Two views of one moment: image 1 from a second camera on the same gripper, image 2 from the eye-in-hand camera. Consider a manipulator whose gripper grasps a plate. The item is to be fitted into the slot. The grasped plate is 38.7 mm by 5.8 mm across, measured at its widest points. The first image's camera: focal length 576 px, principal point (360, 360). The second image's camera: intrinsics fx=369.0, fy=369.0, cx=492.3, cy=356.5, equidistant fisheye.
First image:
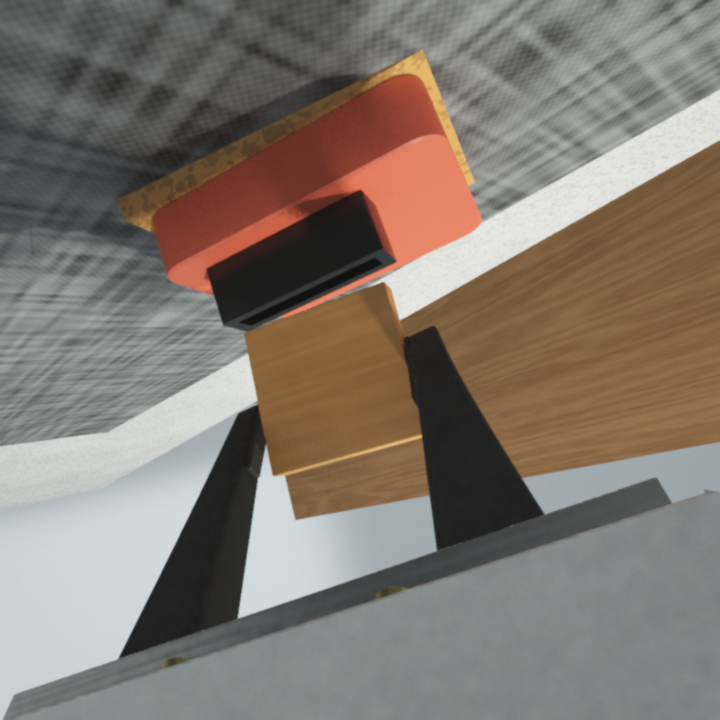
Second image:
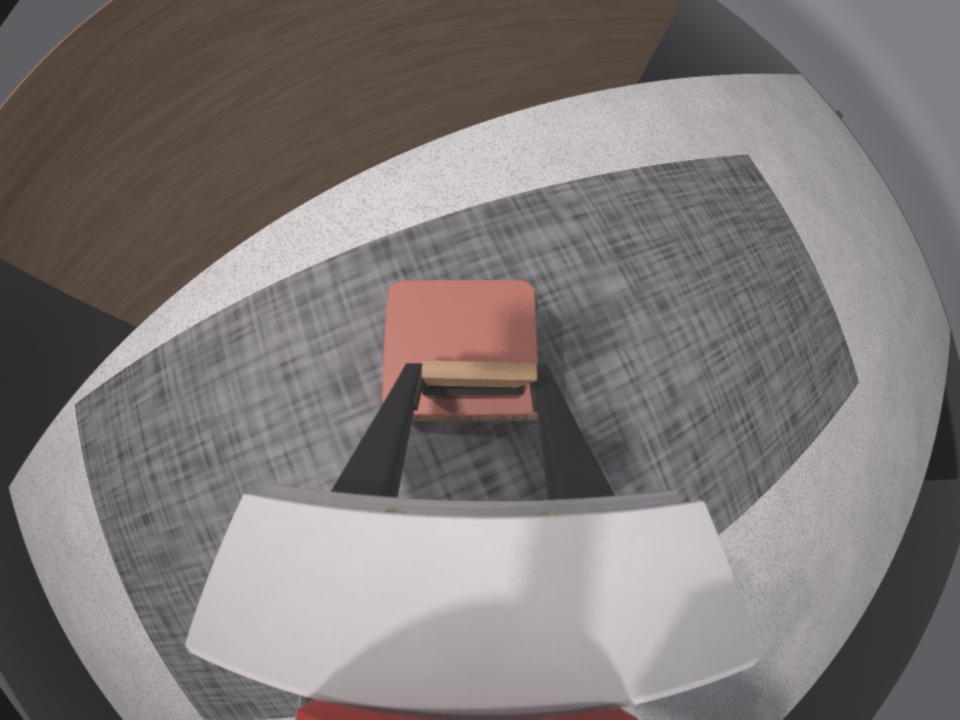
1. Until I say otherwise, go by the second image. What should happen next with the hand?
Tilt the plate's tail end 4° left and 4° toward the top of the picture, pivoting on its leading end. Then guide it straight in.
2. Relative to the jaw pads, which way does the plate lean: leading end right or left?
left
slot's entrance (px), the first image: (309, 293)
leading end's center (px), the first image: (315, 310)
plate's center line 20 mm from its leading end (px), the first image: (333, 386)
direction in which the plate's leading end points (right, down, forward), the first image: [-0.24, -0.94, 0.24]
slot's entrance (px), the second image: (473, 381)
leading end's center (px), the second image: (472, 379)
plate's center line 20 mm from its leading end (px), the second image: (476, 375)
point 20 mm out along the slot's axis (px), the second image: (472, 374)
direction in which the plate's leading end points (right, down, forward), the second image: [-0.12, 0.14, 0.98]
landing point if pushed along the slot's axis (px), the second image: (472, 381)
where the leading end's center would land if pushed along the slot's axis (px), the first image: (310, 293)
